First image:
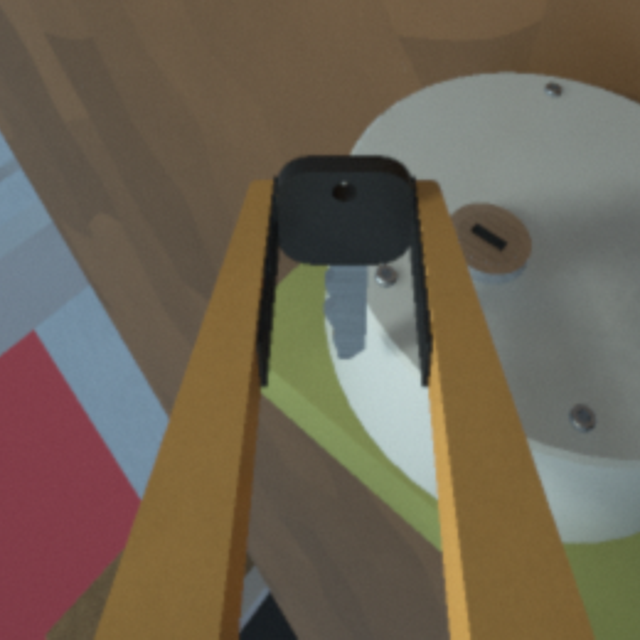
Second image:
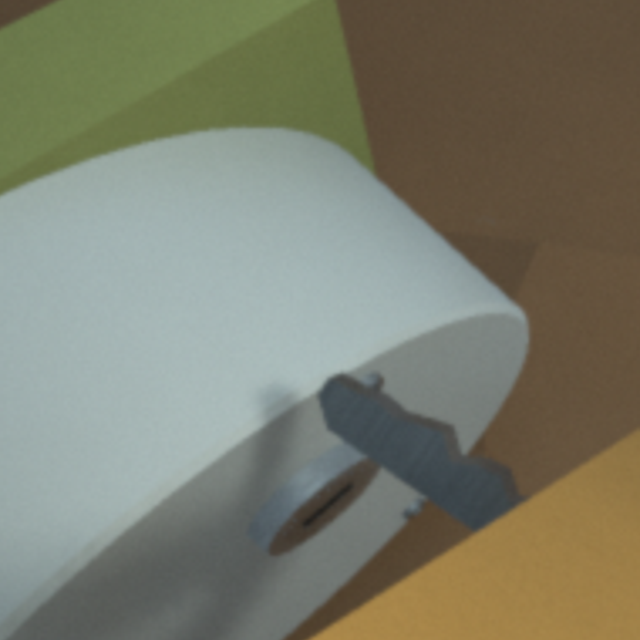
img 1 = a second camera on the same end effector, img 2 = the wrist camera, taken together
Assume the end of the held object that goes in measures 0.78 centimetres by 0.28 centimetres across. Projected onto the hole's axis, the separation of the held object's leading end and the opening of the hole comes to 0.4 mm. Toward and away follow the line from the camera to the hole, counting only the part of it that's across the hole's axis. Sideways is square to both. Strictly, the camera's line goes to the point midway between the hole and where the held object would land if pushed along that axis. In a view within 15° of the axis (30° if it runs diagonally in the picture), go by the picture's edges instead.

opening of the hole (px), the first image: (488,237)
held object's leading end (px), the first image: (344,352)
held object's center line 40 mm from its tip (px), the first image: (344,201)
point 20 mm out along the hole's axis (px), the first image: (509,177)
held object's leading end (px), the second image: (329,382)
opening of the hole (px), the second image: (327,505)
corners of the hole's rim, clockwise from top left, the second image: (301,524), (350,481), (353,486), (304,528)
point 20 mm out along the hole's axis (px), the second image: (431,599)
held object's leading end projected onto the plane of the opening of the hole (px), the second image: (327,380)
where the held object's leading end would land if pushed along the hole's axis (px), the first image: (344,353)

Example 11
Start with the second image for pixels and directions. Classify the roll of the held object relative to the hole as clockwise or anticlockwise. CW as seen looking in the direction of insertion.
anticlockwise

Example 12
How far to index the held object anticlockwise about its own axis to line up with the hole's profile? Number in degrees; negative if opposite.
-38

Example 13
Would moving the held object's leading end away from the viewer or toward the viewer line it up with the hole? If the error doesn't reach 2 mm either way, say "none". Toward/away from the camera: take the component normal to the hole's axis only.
away

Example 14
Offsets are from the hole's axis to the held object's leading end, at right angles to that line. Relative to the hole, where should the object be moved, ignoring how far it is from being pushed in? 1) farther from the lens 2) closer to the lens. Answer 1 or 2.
1

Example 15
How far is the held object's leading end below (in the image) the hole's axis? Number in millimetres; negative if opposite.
-10.3

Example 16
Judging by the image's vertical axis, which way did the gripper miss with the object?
Up
